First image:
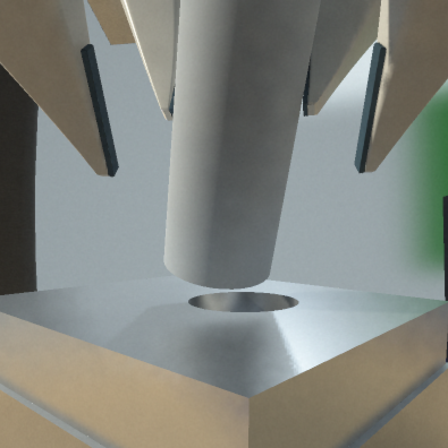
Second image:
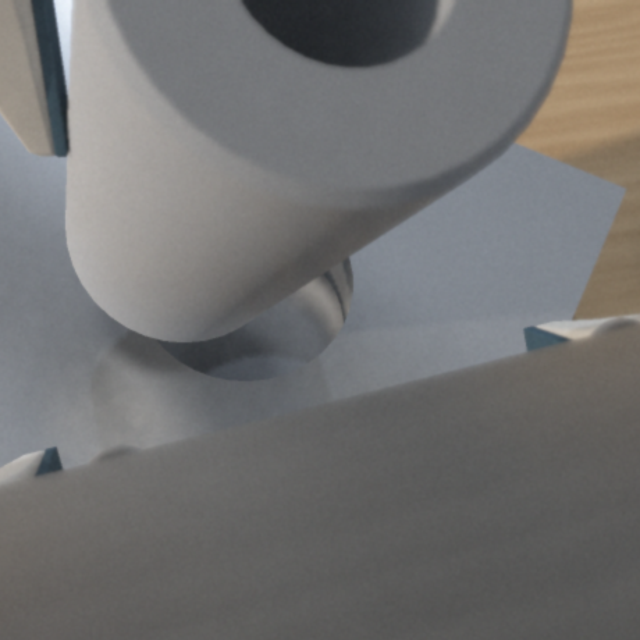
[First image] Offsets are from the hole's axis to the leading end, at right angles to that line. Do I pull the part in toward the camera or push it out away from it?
Pull it in toward the camera, 5.4 mm.
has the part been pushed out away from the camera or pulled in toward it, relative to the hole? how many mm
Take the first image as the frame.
pushed out away from the camera, 5.4 mm
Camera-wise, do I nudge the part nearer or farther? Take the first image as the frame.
nearer
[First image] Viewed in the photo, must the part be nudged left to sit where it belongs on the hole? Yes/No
No
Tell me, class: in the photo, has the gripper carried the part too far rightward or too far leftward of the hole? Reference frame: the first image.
It has carried it too far leftward.
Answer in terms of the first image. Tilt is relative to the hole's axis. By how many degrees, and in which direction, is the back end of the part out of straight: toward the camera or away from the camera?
19°, toward the camera
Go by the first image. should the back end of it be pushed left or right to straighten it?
left
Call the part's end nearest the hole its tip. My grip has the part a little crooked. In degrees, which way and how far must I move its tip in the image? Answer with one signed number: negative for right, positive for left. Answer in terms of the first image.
-7°
